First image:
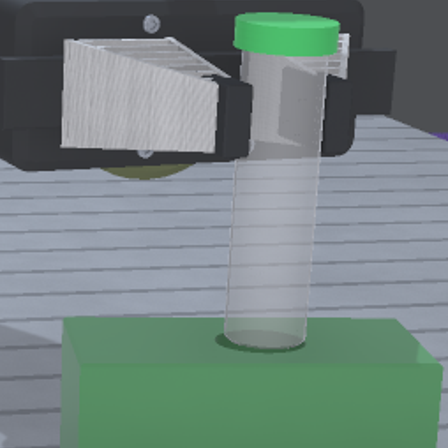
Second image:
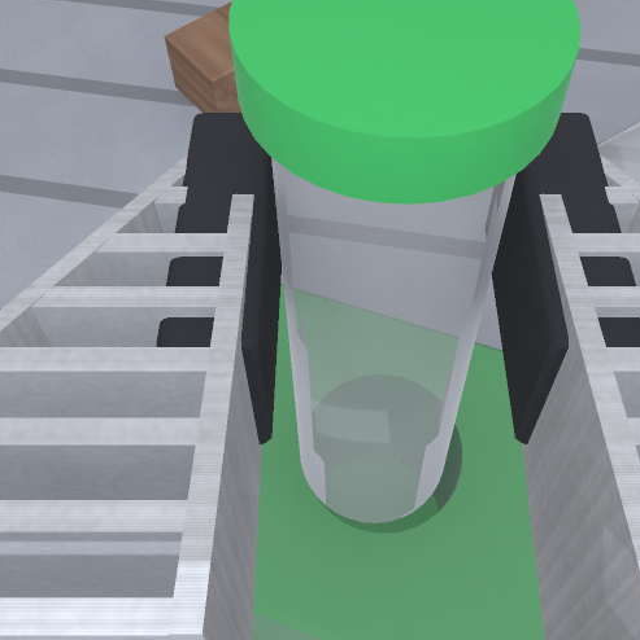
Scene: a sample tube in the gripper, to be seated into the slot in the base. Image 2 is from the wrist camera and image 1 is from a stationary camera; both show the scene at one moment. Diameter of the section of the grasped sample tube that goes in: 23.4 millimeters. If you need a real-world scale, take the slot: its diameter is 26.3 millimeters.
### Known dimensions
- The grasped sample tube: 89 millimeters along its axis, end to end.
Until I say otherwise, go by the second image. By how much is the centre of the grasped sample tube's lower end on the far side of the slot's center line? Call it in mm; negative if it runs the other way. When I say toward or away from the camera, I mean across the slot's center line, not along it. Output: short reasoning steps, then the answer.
The second image: tip at [372, 450], slot at [382, 448]
The first image: tip at [264, 338], slot at [260, 341]
Let g be the gap along the axis, d the offset away from the second image's camera, and s the offset to the right in the second image
s ≈ -1.6 mm
In the second image it looks -0.5 mm out along the axis: 0.35 g + 0.94 d + 0.01 s = -0.5
In the first image it looks 0.8 mm out along the axis: 0.97 g - 0.23 d - 0.1 s = 0.8
Solving: g = 0.5 mm, d = -0.7 mm
=> -0.7
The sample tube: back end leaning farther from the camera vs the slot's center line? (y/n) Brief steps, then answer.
Tip at [372, 450]
50 mm back along its center line: [384, 280]
If it were straight, that would be at [384, 293]
The difference has a component of 13.6 px farther from the camera
At about 7.44 px/mm, that's 13.6 / 7.44 = 1.8 mm
Its back end leans asin(1.8 / 50) = 2° that way, so its tip points closer to the camera
=> yes
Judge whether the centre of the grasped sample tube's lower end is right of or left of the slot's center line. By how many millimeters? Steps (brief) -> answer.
Tip at [372, 450], slot at [382, 448]
Gap along the axis ≈ 0.5 mm
Pushed straight in, it lands at [372, 452]
Its miss has a component of 9.6 px left
Scale that way ≈ 6.14 px/mm
Offset = 9.6 / 6.14 = 1.6 mm
=> 1.6 mm left
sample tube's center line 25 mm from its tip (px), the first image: [270, 253]
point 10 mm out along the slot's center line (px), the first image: [262, 307]
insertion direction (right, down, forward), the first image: [-0.04, 0.93, 0.36]
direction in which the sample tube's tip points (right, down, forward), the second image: [0.00, 0.65, 0.76]
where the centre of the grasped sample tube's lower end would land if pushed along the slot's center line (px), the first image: [264, 340]
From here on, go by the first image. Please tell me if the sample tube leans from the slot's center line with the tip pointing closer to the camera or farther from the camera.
farther
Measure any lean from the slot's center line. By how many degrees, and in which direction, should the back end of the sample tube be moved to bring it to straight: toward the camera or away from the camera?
2°, away from the camera
